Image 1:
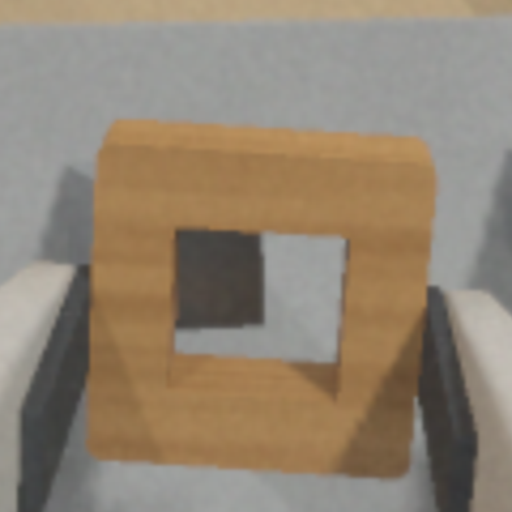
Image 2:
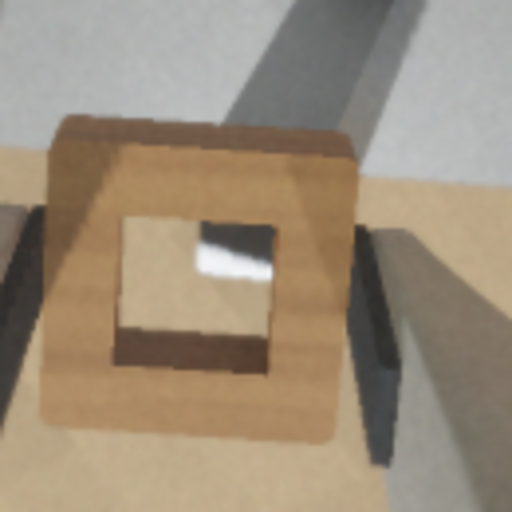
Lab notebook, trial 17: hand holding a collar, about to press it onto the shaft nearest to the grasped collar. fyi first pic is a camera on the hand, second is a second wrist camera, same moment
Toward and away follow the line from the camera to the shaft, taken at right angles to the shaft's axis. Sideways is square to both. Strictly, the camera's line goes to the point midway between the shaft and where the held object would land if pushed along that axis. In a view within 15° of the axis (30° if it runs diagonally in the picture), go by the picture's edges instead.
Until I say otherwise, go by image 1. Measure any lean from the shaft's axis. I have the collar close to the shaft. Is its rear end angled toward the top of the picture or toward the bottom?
Bottom
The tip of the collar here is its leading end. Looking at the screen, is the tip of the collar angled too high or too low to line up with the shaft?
Too high
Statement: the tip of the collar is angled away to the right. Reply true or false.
true
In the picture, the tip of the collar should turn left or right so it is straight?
left
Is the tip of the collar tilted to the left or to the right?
The tip is tilted to the right.
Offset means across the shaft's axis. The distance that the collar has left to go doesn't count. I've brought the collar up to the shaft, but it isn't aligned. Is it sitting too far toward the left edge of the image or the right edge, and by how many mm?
The right edge, 3 mm
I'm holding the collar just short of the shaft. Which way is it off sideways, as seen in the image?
Right.
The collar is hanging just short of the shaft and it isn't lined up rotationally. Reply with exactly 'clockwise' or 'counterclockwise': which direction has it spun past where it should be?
clockwise
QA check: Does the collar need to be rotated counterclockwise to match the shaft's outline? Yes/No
Yes
